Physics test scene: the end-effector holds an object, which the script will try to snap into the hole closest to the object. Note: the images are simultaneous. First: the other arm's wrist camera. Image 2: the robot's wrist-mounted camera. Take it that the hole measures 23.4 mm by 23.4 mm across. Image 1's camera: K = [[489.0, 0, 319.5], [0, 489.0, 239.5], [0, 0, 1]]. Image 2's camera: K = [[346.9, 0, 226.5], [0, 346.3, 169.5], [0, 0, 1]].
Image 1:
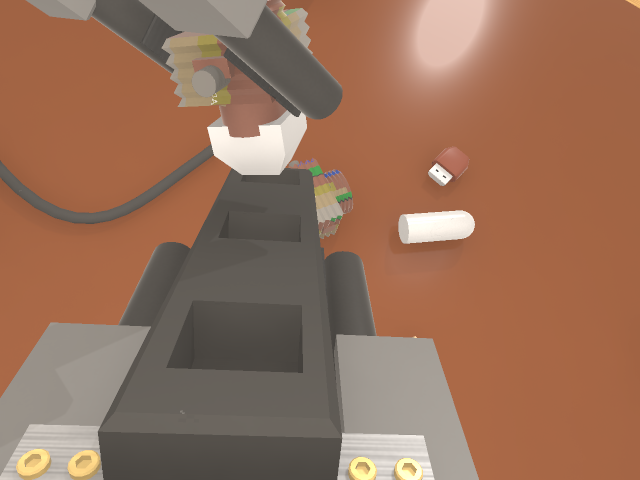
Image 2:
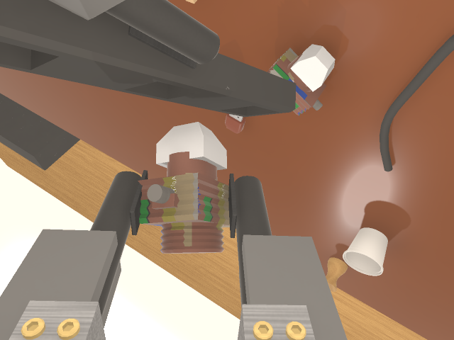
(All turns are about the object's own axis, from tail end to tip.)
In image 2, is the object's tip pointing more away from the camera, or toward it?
Away
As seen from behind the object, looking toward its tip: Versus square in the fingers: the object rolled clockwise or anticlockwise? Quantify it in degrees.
Anticlockwise, 28°
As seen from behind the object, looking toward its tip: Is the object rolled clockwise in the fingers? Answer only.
No
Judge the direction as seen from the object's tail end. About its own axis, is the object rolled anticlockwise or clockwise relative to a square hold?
Anticlockwise
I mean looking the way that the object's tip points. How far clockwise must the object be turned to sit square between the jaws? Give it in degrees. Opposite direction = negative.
28
